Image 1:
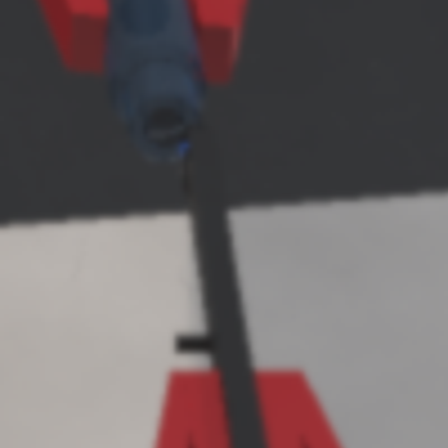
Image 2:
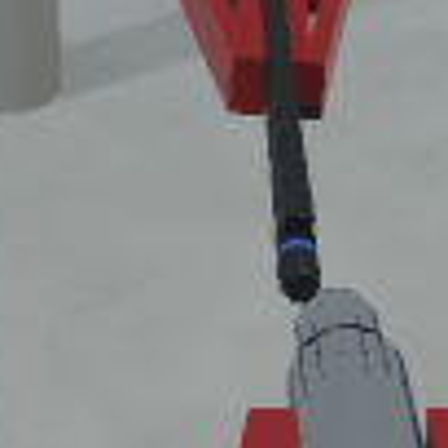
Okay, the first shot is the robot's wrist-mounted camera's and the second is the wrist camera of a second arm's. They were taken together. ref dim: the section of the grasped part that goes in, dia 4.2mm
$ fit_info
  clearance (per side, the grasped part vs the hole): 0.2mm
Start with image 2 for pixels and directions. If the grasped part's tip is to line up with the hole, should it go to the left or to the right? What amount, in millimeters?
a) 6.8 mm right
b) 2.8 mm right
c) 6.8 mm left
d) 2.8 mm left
b

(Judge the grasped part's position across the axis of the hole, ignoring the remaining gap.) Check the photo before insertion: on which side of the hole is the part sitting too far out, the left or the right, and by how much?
The left, 2.8 mm

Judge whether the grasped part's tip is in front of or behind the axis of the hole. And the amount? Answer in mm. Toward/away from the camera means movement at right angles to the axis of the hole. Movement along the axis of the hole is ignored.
1.9 mm in front

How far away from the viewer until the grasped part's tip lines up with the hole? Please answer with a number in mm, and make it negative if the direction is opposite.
1.9

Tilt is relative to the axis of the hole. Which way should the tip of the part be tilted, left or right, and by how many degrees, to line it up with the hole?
Right, 2 degrees
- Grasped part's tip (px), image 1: [197, 136]
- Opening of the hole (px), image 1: [164, 127]
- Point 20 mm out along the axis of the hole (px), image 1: [186, 252]
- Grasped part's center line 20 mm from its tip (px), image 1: [216, 264]
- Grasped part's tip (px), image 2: [300, 289]
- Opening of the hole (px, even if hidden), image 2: [336, 327]
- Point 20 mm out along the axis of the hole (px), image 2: [311, 194]
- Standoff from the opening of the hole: 3.4 mm
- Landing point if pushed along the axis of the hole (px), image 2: [304, 313]
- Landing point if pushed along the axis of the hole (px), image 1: [193, 117]

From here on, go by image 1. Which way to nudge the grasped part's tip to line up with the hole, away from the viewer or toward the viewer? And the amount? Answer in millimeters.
0.5 mm away
